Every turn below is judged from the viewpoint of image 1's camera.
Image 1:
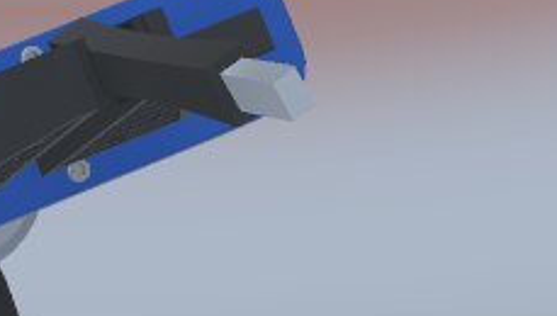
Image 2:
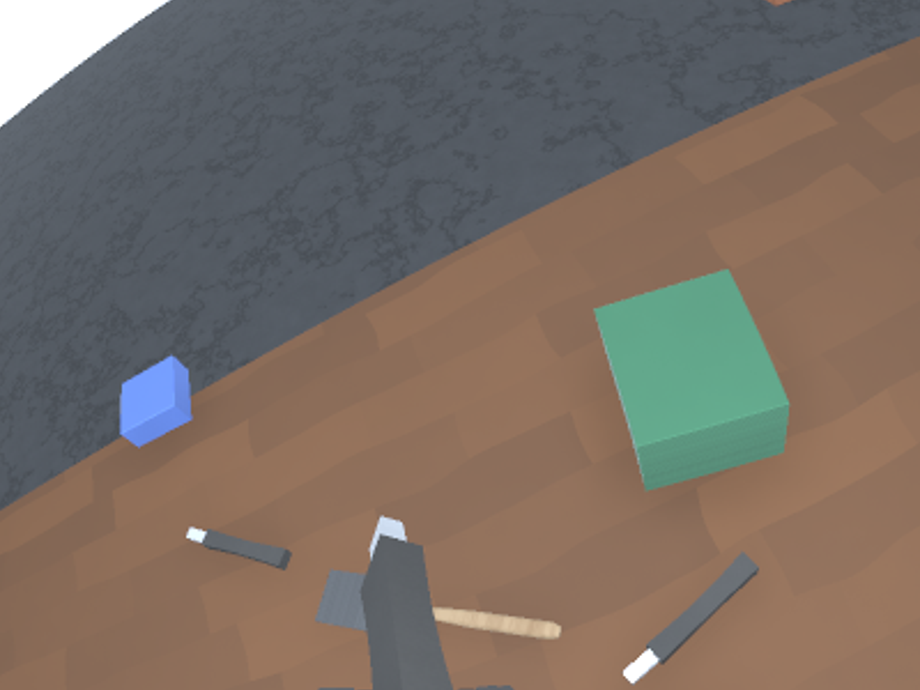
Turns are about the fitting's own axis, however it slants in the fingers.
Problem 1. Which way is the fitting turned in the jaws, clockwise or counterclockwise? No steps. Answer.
Counterclockwise
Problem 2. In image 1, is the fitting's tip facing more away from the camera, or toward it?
Toward
